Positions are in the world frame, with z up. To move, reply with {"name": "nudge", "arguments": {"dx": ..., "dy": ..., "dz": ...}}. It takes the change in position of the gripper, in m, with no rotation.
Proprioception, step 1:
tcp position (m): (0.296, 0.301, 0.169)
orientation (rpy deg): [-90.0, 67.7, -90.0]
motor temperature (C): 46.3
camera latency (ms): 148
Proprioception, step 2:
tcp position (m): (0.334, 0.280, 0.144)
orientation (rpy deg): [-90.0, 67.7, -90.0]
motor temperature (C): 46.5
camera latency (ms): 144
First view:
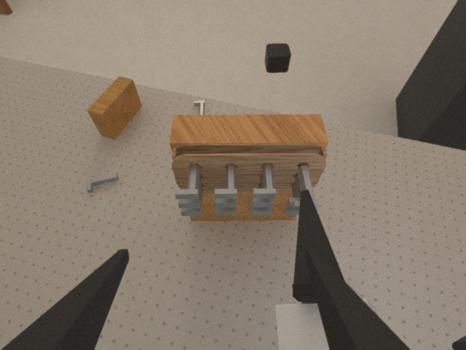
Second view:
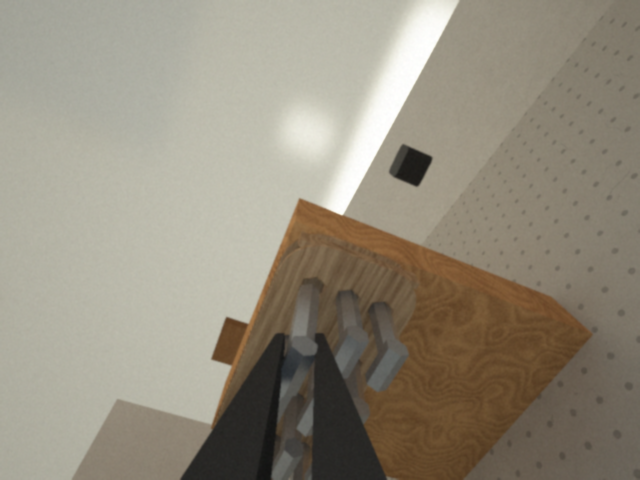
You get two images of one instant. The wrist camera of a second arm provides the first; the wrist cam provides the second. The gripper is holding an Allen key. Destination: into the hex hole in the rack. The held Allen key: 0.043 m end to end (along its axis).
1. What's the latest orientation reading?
[-90.0, 67.7, -90.0]
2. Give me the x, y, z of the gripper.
(0.334, 0.280, 0.144)
